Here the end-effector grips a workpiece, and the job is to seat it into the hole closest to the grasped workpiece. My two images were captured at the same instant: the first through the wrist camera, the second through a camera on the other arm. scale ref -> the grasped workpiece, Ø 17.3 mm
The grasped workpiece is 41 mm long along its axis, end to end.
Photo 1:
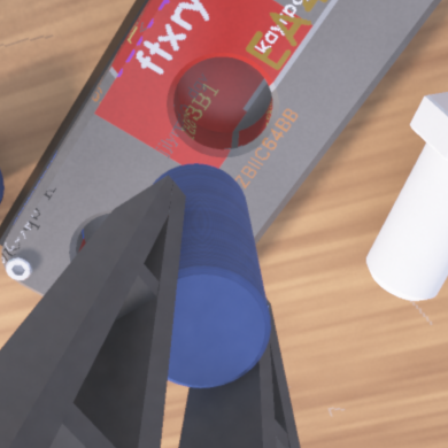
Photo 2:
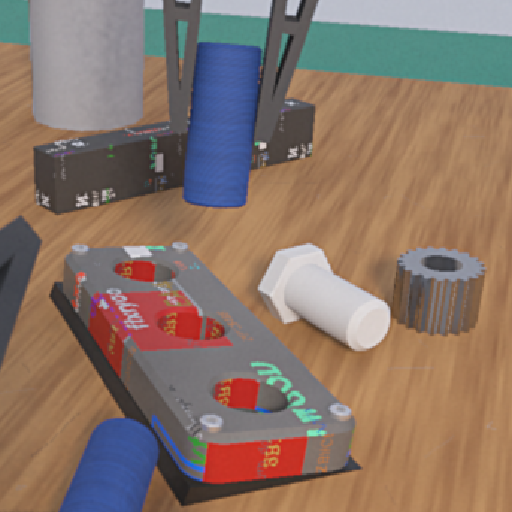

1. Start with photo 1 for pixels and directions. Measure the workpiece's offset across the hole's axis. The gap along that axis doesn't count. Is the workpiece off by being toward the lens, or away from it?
Away from the lens, 4.0 mm.

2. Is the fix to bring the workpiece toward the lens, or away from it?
Toward the lens, 4.0 mm.

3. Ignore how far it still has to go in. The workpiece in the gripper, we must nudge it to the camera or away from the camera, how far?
To the camera, 4.0 mm.

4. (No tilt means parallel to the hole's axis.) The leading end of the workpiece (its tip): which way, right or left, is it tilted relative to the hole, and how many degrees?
Left, 4.5°

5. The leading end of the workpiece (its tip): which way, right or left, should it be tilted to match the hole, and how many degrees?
Right, 4.5°

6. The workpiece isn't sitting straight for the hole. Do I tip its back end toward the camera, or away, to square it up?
Away

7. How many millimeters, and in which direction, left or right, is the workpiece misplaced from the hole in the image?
2.3 mm, left

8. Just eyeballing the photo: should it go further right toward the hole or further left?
It should go further right.

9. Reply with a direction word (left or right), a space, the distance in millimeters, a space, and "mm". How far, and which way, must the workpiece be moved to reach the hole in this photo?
right 2.3 mm
